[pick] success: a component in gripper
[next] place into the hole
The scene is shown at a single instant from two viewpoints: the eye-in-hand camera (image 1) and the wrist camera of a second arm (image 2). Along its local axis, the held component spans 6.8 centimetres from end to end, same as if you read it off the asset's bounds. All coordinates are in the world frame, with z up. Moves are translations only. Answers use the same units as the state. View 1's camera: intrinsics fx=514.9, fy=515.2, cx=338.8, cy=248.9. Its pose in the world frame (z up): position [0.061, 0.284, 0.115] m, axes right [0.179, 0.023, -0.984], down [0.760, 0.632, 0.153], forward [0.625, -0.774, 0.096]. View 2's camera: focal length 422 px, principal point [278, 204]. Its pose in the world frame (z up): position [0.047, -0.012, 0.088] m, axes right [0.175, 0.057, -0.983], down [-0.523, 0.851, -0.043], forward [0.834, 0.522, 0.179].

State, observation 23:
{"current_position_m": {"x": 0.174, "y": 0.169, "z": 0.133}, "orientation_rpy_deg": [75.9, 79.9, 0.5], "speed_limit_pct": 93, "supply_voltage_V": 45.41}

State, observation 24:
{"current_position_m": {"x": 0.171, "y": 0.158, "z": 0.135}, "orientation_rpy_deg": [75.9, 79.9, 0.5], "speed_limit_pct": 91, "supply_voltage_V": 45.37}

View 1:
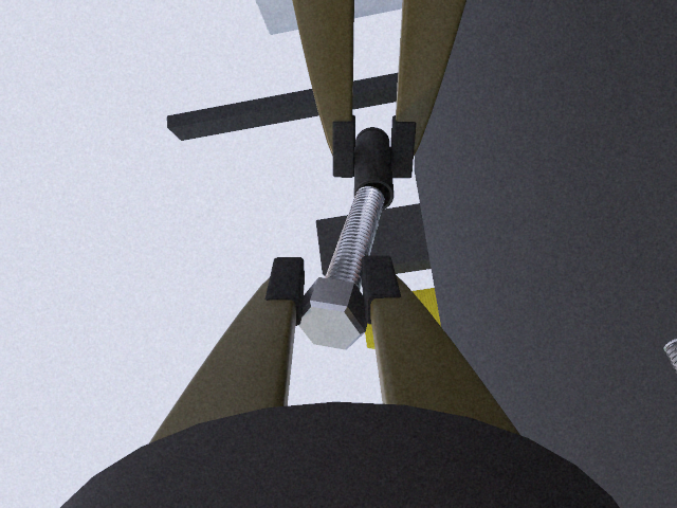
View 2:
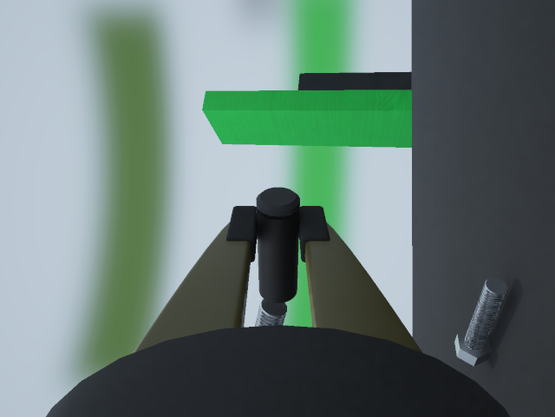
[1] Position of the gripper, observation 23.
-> {"x": 0.174, "y": 0.169, "z": 0.133}
